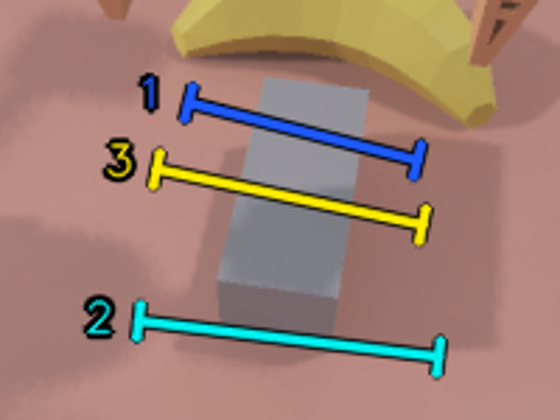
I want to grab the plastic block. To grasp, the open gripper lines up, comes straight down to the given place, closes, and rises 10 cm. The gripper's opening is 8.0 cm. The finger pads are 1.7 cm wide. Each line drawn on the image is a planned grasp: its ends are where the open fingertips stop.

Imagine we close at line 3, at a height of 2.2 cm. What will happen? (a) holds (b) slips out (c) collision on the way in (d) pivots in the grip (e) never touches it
a
